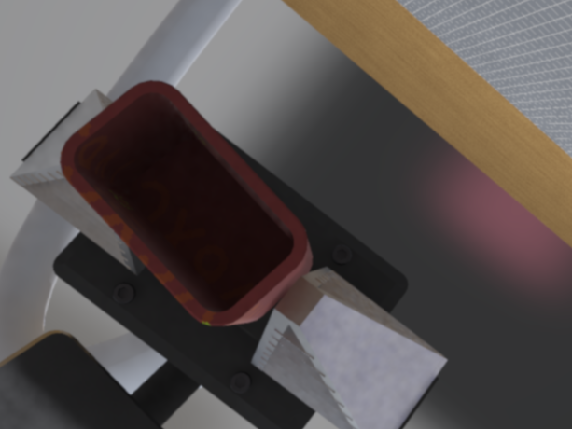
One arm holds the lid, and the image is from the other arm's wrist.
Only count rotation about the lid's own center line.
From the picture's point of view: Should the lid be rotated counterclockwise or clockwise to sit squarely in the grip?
Counterclockwise
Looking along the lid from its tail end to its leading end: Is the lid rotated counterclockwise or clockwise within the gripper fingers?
Counterclockwise
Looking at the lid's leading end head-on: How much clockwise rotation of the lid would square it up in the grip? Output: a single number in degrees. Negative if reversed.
-9
